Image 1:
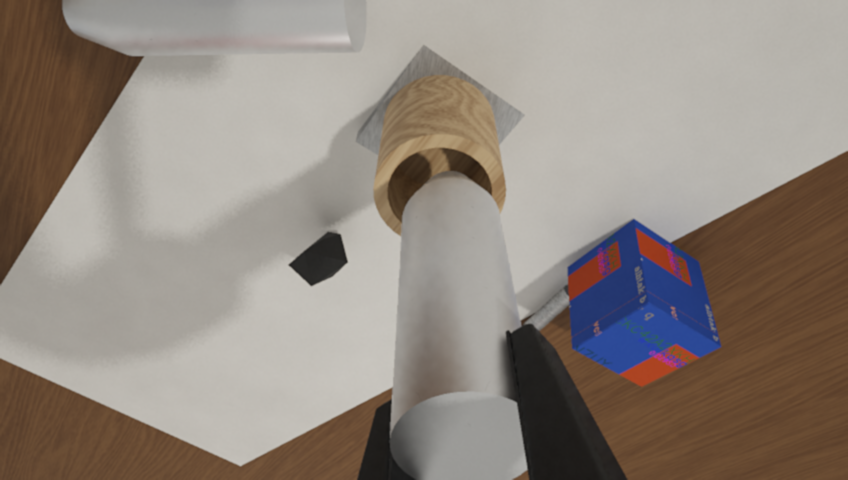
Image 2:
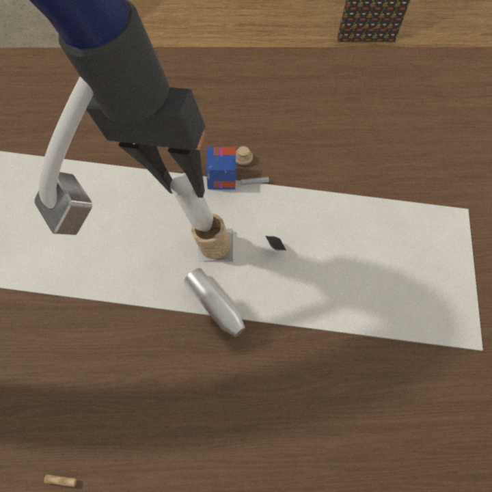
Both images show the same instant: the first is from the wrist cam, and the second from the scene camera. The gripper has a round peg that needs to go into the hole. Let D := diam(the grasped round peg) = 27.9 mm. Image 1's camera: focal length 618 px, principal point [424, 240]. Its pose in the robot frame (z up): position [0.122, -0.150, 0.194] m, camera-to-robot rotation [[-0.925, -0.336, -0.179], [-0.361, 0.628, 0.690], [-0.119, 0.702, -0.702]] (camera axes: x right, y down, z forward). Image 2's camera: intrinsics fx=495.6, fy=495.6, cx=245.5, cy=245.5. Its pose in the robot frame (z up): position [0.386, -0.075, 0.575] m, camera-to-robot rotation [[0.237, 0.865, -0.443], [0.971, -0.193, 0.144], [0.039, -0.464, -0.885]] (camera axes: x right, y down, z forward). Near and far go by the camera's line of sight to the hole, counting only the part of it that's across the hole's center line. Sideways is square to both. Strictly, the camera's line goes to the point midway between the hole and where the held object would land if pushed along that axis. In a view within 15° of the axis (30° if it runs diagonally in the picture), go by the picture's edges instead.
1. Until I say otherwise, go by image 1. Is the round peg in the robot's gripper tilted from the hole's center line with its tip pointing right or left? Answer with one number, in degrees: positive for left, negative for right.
1
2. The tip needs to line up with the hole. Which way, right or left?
Left
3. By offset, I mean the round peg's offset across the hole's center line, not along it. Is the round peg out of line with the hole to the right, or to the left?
right
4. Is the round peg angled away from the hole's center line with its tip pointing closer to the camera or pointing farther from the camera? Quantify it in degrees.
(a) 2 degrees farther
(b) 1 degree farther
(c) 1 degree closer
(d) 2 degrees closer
a
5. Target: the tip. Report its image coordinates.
[449, 193]
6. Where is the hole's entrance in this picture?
[439, 194]
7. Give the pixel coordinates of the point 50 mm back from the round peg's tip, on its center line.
[456, 297]
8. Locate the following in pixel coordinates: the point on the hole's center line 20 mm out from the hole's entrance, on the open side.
[439, 231]
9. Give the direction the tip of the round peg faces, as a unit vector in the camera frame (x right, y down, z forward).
[0.00, -0.56, 0.83]
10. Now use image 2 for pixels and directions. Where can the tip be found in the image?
[205, 226]
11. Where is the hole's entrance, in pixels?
[207, 227]
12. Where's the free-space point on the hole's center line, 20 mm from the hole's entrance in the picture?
[204, 219]
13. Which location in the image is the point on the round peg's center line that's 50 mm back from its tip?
[193, 204]
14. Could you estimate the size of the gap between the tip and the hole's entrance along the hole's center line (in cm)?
0.2 cm
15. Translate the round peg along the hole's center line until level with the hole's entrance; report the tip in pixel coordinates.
[205, 226]
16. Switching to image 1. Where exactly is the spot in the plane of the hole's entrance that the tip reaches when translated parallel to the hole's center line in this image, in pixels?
[449, 190]
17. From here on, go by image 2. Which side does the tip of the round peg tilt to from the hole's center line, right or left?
Right
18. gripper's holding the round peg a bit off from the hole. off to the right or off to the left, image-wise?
to the left
